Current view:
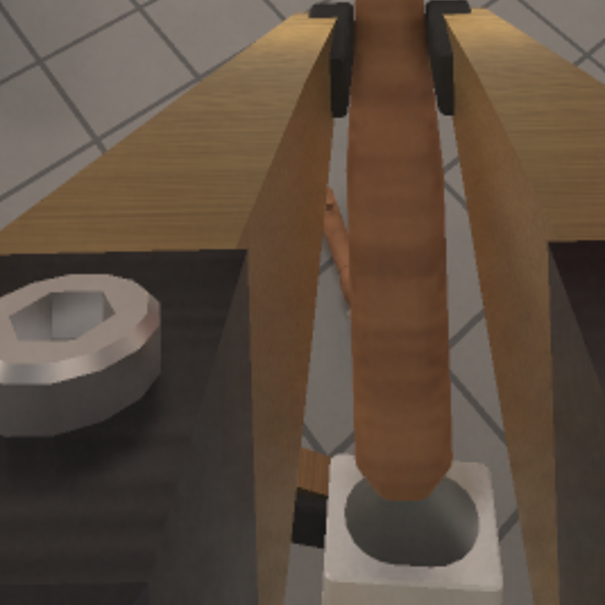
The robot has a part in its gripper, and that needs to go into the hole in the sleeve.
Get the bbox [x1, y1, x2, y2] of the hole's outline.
[345, 469, 479, 566]
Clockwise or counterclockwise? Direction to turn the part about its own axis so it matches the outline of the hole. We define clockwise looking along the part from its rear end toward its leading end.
counterclockwise
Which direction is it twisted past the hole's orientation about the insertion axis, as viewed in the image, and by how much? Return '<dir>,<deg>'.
clockwise,3
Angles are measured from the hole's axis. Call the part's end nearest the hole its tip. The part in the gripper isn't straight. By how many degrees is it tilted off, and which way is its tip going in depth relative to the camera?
11°, tip toward the camera
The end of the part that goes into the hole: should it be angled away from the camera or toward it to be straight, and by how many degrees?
Away from the camera, 11°
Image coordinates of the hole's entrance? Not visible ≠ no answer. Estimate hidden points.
(411, 515)
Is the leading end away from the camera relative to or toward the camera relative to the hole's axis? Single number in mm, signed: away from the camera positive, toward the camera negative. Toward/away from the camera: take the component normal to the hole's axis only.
+1.3
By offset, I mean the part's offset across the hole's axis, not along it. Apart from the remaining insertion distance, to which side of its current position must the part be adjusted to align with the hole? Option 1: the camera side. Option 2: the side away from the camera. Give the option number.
1
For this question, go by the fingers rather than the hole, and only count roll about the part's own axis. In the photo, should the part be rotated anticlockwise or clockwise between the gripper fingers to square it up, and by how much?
It should be rotated 3° anticlockwise between the fingers.
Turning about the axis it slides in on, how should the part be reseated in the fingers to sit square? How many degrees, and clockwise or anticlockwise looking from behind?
3 degrees anticlockwise
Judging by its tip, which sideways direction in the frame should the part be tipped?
Left
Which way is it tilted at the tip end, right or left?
right
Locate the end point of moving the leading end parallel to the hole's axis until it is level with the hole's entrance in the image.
(403, 506)
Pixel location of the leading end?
(404, 486)
